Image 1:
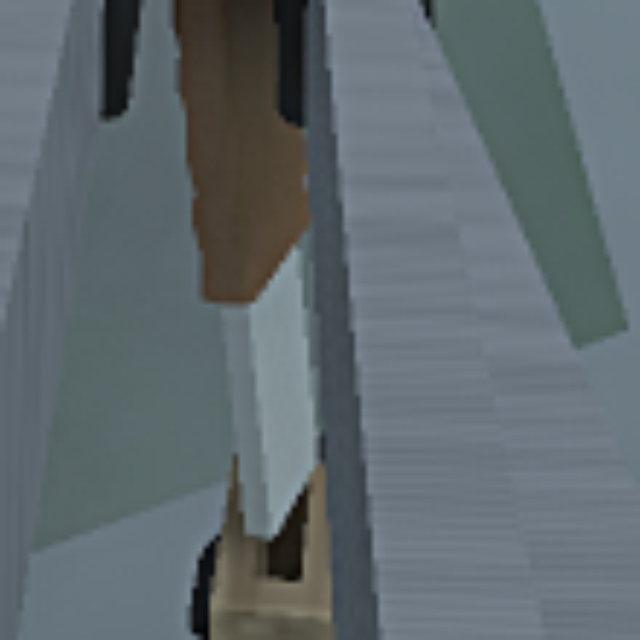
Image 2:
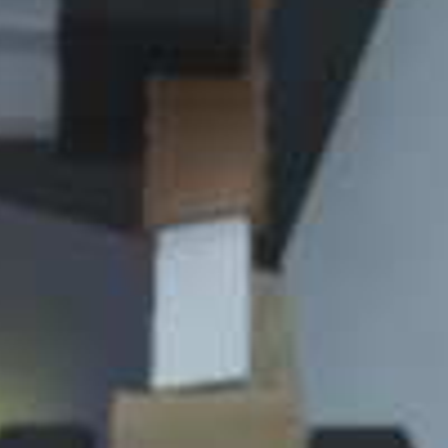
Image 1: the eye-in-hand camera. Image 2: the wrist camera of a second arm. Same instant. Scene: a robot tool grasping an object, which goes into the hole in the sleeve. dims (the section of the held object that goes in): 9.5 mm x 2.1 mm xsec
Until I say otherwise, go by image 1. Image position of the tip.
(283, 497)
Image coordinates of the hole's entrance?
(283, 528)
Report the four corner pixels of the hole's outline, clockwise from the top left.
(266, 478), (311, 482), (300, 582), (253, 577)
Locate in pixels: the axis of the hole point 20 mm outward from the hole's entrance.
(284, 279)
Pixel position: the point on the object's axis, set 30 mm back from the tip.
(244, 117)
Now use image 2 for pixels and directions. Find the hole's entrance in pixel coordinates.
(202, 412)
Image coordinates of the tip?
(202, 388)
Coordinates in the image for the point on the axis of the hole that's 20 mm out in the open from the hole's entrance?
(203, 234)
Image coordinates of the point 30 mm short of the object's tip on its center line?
(205, 151)
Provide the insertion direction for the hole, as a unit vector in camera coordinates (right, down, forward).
[-0.02, 0.85, -0.52]
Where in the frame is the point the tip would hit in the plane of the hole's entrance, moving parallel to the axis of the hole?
(202, 412)
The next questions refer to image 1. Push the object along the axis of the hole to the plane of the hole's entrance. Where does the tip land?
(283, 528)
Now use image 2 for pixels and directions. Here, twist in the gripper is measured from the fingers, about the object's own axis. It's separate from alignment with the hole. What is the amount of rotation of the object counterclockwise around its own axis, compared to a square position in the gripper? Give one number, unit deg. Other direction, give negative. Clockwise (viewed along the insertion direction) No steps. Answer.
-23
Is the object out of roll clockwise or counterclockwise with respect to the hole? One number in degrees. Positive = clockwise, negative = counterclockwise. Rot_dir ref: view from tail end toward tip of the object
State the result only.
+17
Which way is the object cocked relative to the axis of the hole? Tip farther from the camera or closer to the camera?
Closer
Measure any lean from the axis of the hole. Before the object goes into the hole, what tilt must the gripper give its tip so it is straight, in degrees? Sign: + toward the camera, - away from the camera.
-6°
